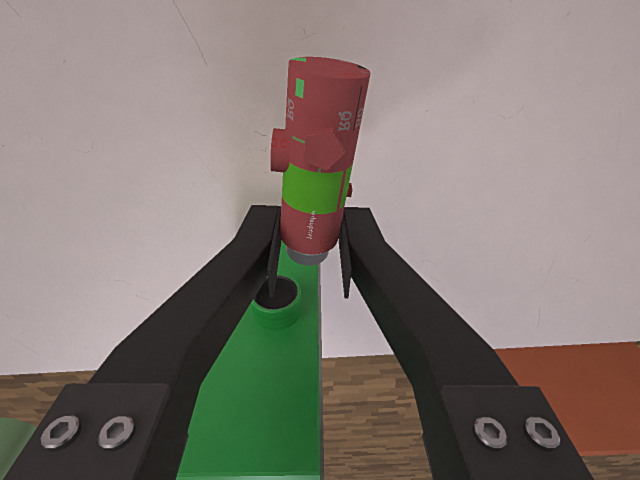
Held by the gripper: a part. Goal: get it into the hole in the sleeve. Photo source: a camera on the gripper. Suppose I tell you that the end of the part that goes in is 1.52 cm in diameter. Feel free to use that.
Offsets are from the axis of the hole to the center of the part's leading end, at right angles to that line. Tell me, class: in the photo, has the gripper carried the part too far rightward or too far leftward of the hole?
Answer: It has carried it too far rightward.

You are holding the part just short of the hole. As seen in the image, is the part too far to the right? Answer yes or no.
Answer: Yes

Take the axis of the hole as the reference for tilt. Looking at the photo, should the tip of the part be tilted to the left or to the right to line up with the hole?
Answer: To the right.

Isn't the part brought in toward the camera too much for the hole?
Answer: Yes

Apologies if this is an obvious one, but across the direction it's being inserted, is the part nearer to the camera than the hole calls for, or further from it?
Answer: nearer
